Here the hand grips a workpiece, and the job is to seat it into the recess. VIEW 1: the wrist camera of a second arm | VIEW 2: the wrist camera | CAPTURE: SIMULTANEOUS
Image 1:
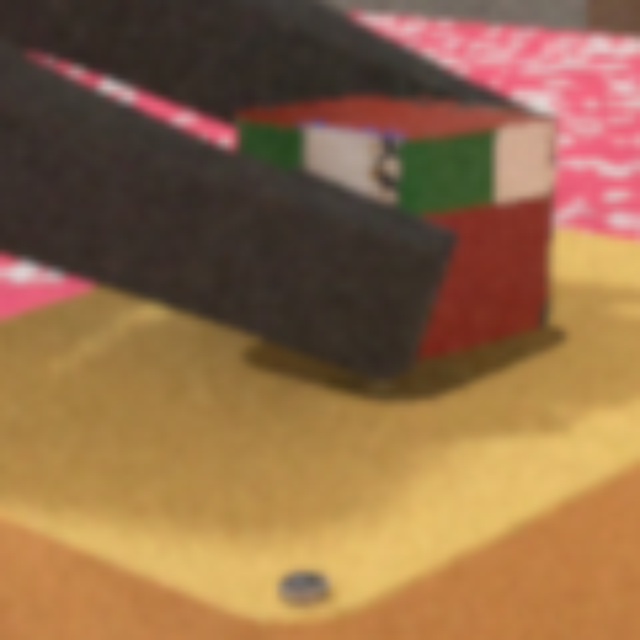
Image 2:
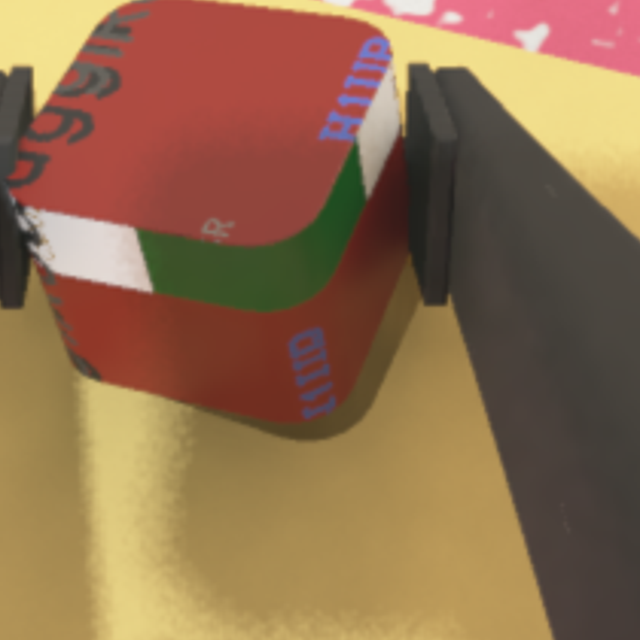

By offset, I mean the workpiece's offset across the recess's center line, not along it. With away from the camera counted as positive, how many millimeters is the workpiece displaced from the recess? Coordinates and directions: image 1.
2.0 mm

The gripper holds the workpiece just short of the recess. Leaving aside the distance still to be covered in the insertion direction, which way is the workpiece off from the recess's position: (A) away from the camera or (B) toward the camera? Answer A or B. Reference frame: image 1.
A

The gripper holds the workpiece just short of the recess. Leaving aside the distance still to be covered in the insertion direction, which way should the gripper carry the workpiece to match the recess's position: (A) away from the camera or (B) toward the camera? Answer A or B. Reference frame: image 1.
B

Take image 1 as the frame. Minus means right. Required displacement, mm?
-1.0 mm

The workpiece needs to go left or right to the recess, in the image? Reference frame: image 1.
Right

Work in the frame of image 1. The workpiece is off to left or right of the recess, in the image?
Left

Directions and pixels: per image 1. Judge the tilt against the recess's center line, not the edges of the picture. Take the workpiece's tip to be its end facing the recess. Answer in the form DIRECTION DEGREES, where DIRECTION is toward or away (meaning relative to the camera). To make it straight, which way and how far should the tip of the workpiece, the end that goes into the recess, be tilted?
away 4.8

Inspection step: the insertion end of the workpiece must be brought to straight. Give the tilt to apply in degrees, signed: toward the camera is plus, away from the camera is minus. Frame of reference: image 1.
-4.8°

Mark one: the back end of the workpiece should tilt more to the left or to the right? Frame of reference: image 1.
left
